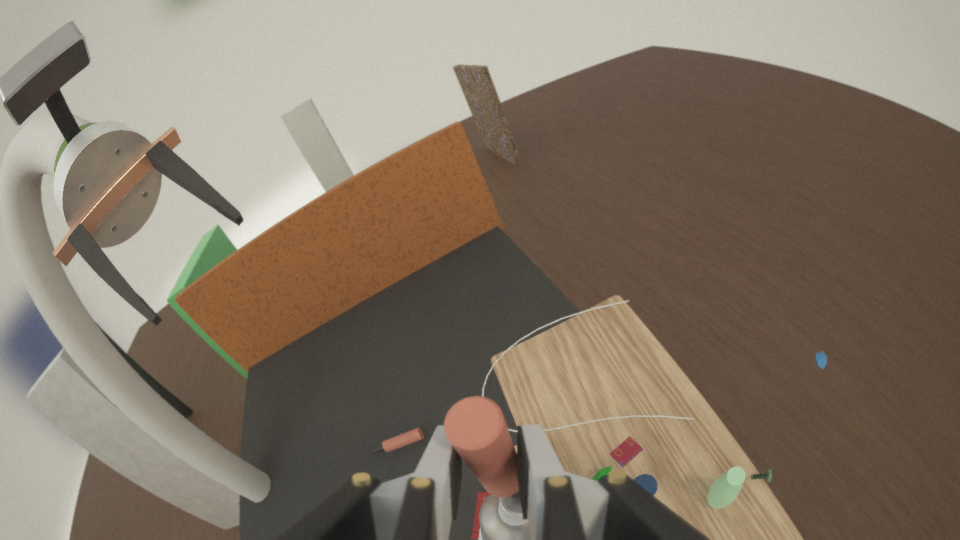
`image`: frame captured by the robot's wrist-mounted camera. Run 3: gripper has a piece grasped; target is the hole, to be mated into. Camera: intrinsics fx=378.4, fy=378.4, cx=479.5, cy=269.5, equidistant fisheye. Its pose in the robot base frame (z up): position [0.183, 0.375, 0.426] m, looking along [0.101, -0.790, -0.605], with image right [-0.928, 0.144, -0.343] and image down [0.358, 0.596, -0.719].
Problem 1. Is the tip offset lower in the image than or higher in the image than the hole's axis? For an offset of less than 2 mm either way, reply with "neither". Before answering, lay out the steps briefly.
Tip at [512, 494], hole at [519, 498]
Gap along the axis ≈ 2.2 mm
Pushed straight in, it lands at [512, 495]
Its miss has a component of 2.7 px toward the top of the picture
Scale that way ≈ 1.88 px/mm
Offset = 2.7 / 1.88 = 1.4 mm
Answer: neither

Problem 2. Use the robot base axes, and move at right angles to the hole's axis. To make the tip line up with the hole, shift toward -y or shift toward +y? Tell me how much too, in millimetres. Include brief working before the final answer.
Move to the right ≈ 3.6 mm, along [-0.94, 0.15, -0.32]
Move toward the bottom of the picture ≈ 1.4 mm, along [0.17, 0.99, -0.04]
y: 3.6 × 0.15 + 1.4 × 0.99 = 1.9 mm
Answer: +y, 1.9 mm

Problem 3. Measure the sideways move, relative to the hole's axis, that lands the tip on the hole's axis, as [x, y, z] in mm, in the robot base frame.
[-3.1, 1.9, -1.2]

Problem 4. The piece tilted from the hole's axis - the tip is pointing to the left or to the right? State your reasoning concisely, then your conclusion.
Tip at [512, 494]
50 mm back along its center line: [495, 463]
If it were straight, that would be at [519, 463]
The difference has a component of 23.7 px to the left
At about 2.7 px/mm, that's 23.7 / 2.7 = 8.8 mm
Its tail end leans asin(8.8 / 50) = 10° that way, so its tip points to the right
Answer: Right

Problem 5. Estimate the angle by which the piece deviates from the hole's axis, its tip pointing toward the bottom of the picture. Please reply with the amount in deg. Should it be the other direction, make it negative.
+1

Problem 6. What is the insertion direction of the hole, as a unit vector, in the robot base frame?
[0.31, -0.09, -0.95]
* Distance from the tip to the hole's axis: 3.8 mm
